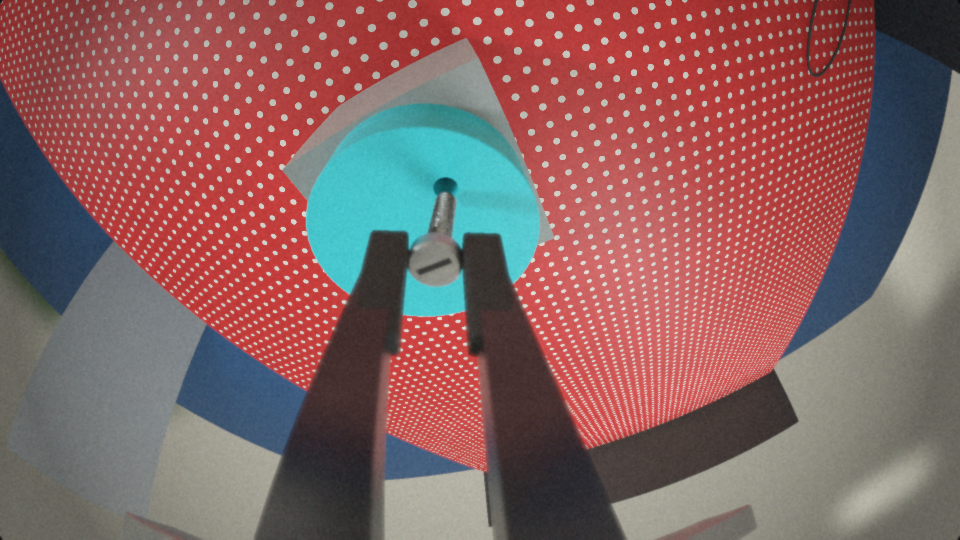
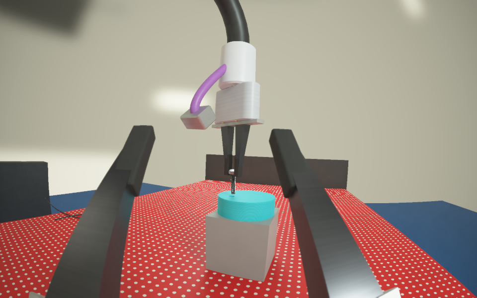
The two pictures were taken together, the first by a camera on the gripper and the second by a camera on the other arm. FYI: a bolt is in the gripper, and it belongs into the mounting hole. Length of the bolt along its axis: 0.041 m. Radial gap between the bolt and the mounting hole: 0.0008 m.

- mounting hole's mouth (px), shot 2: x=231, y=196
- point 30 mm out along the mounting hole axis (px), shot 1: x=445, y=237
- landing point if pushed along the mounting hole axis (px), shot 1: x=446, y=195
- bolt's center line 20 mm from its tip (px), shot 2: x=233, y=182

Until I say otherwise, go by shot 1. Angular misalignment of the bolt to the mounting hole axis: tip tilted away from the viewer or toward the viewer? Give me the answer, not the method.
away

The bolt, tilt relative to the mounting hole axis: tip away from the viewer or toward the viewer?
away
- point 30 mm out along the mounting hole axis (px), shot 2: x=232, y=178
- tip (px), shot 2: x=233, y=193

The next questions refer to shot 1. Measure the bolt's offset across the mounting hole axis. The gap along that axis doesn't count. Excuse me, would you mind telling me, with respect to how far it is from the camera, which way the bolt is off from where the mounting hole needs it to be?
Too far from the camera

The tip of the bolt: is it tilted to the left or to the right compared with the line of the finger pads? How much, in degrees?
5.1 degrees right
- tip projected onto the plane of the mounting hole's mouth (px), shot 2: x=233, y=196
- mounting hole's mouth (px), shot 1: x=445, y=188
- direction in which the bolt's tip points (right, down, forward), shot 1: [0.00, -0.60, 0.80]
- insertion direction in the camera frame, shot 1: [-0.08, -0.69, 0.72]
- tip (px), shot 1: x=446, y=201
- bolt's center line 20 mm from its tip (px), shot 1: x=441, y=227
